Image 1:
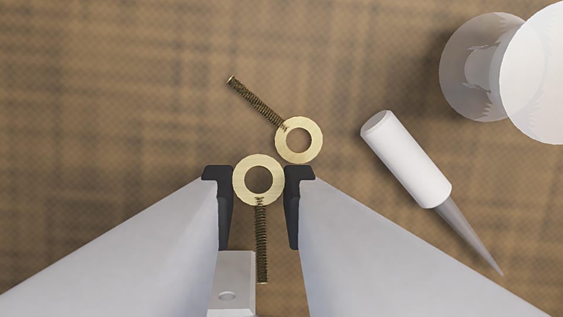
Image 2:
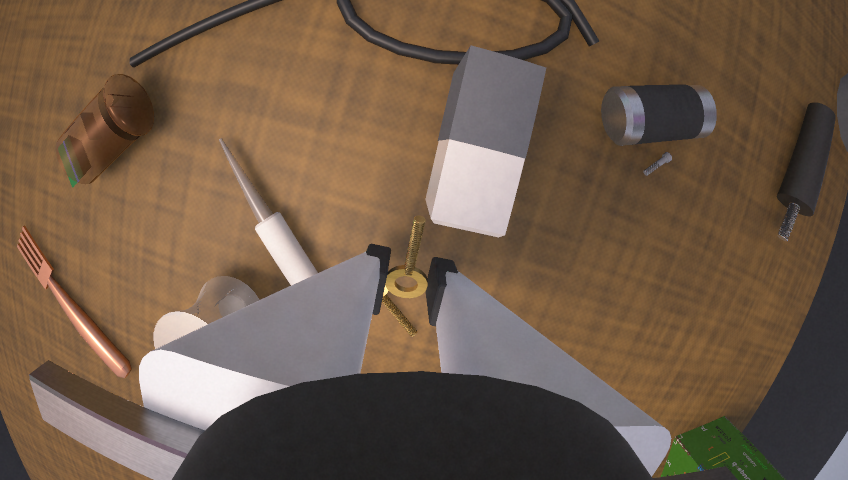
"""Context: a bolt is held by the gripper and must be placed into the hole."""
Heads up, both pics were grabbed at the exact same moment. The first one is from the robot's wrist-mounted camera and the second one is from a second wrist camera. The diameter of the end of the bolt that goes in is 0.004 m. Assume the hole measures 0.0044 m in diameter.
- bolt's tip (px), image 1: (262, 283)
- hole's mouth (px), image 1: (227, 296)
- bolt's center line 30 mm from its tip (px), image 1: (258, 182)
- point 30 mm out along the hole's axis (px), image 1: (225, 193)
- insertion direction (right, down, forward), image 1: [-0.01, 0.97, 0.22]
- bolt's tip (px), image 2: (419, 218)
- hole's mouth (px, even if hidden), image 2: (452, 223)
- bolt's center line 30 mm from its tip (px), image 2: (406, 281)
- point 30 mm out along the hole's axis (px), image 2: (431, 308)
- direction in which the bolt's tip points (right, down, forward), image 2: [0.18, -0.73, -0.66]
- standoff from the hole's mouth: 1.6 mm
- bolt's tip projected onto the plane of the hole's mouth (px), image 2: (421, 214)
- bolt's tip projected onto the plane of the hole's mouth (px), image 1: (262, 288)
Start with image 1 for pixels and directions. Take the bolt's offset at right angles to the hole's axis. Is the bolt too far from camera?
Yes
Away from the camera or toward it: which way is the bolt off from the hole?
away
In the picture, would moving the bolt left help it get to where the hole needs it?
Yes
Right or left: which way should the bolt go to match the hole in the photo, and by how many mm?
Left, 10.1 mm
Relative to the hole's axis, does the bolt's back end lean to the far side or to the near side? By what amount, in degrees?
far side, 27°
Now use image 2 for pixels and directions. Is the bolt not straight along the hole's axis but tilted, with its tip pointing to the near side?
yes
